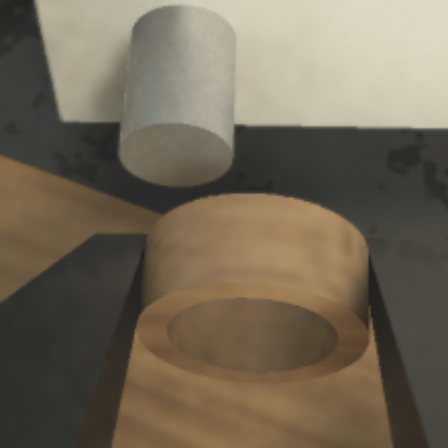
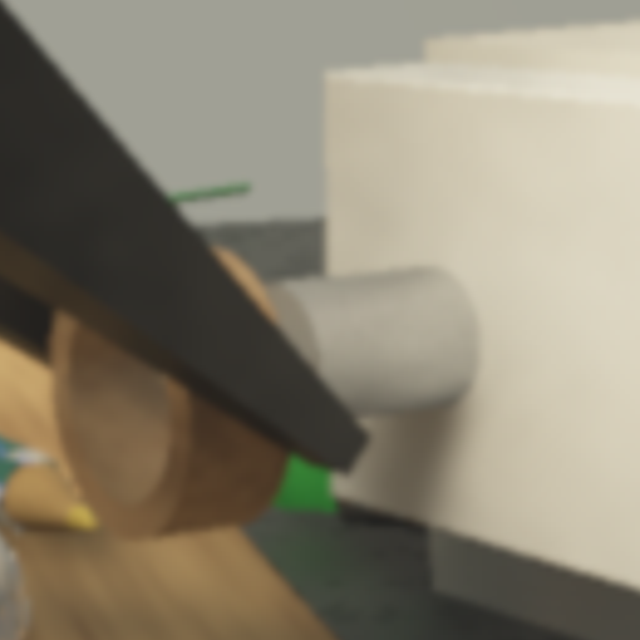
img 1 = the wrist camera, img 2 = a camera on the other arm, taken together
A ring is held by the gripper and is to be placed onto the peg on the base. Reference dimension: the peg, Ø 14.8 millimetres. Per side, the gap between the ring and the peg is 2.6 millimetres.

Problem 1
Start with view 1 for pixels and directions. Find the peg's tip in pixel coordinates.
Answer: (175, 156)

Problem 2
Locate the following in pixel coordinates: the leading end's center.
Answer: (257, 250)

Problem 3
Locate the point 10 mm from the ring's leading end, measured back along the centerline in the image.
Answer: (253, 326)

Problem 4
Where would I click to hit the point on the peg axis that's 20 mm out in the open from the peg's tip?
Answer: (165, 295)

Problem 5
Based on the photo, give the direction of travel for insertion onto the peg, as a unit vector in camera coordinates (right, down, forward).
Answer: [0.02, -0.79, 0.61]

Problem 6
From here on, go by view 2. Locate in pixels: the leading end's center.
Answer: (221, 386)

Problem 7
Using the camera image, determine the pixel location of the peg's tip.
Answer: (278, 356)

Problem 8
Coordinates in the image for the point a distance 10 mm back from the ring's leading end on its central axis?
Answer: (130, 398)

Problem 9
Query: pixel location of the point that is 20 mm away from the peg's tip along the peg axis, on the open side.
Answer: (107, 378)

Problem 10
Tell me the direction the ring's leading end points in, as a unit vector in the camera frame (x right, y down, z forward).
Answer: [0.92, -0.10, 0.38]

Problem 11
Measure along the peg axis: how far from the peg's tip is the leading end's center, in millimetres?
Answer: 13.7 mm

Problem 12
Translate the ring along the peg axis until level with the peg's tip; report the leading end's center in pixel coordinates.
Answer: (339, 370)

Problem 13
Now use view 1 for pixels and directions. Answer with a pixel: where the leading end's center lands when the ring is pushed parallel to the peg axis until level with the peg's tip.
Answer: (258, 157)

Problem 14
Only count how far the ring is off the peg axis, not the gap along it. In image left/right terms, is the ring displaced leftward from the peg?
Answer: No

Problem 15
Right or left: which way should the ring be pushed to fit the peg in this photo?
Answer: It should be pushed to the left.

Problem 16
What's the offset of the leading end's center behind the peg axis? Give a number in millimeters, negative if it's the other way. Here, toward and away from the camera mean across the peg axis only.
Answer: -0.6
